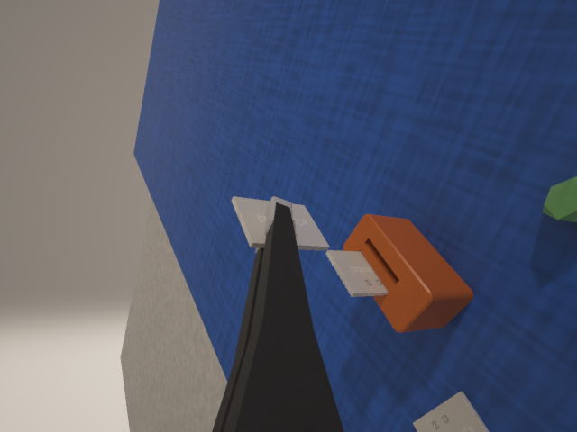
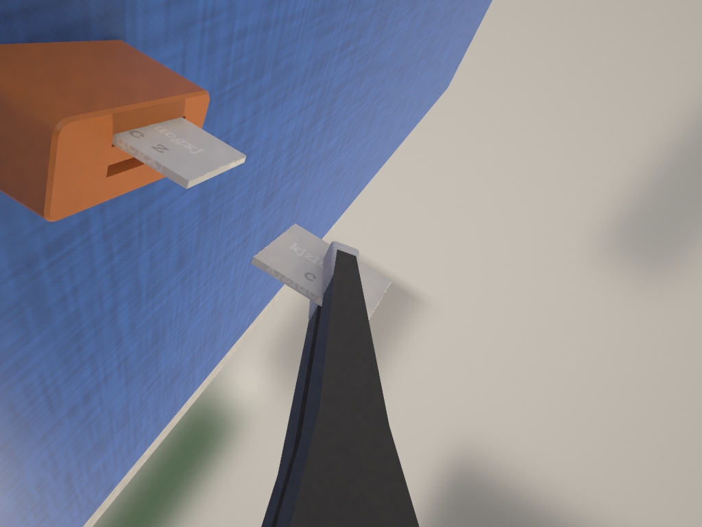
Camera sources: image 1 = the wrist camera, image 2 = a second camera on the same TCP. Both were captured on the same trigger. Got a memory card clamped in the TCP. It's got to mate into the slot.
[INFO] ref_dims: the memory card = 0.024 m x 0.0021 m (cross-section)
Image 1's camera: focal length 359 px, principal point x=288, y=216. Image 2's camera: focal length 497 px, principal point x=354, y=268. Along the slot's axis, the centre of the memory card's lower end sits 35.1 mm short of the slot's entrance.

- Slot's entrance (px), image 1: x=381, y=260
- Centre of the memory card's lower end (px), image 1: x=315, y=226
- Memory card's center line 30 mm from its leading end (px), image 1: x=246, y=220
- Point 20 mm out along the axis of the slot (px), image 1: x=346, y=259
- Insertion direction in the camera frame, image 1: [0.84, 0.09, 0.54]
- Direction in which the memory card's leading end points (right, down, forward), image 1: [0.84, 0.09, 0.54]
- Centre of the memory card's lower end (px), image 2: x=274, y=241
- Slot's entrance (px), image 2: x=145, y=158
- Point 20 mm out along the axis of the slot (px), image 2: x=213, y=200
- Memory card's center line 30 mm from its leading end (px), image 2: x=371, y=300
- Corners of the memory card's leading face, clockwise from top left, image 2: x=253, y=256, x=294, y=223, x=292, y=229, x=250, y=262
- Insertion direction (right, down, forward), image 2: [-0.85, -0.52, 0.07]
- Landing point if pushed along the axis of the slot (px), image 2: x=164, y=174
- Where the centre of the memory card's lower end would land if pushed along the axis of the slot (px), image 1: x=378, y=232

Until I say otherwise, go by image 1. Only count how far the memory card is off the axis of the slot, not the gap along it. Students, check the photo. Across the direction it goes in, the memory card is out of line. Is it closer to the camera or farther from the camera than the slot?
Farther
